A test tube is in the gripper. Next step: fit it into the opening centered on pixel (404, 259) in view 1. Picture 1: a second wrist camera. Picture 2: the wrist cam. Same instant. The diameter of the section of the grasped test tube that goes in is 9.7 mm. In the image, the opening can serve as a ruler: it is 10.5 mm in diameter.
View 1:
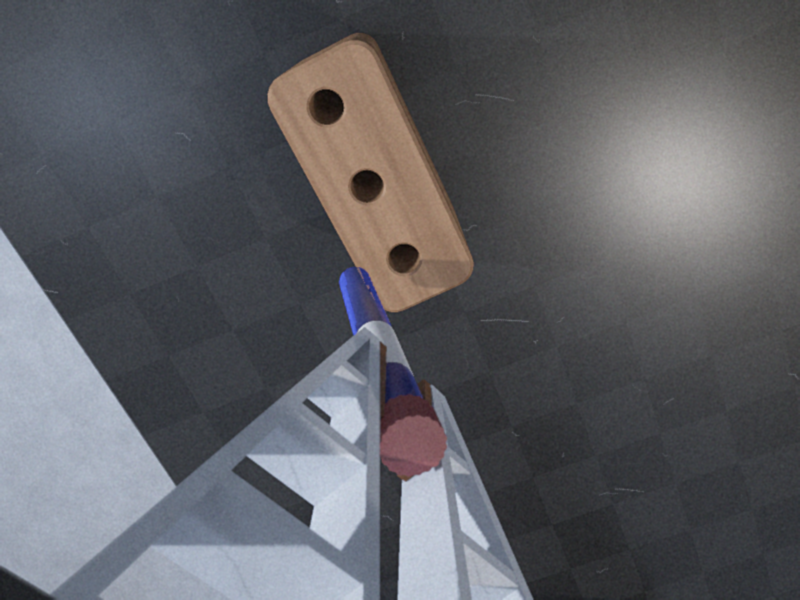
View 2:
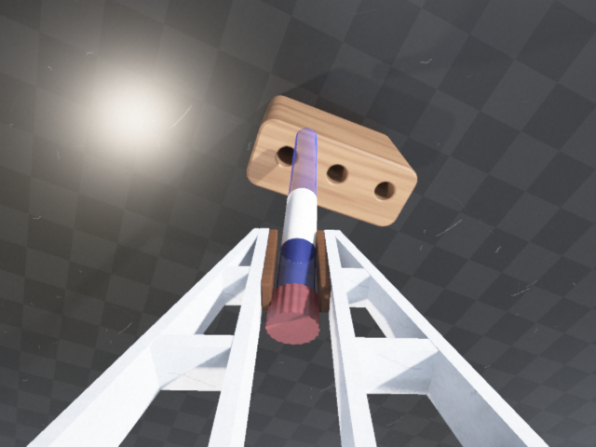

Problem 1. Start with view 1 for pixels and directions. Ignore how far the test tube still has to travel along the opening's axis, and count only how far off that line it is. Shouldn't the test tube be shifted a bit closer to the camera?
Yes
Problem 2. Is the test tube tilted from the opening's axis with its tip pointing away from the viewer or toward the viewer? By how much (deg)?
away, 4 deg
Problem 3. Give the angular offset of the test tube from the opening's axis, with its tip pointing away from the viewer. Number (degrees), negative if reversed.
4
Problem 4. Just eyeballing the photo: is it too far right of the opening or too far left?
It's too far left.
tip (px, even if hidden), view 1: [354, 280]
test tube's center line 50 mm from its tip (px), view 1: [376, 341]
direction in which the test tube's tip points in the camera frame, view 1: [-0.17, -0.32, 0.93]
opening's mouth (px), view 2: [286, 157]
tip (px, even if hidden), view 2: [306, 137]
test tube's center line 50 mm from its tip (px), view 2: [301, 202]
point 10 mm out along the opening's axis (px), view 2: [286, 164]
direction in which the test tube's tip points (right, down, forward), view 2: [0.05, -0.62, 0.78]
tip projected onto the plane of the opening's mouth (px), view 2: [306, 130]
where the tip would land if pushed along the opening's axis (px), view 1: [356, 267]
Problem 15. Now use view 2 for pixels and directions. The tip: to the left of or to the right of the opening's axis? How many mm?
right, 8.9 mm
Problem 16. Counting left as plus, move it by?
8.9 mm
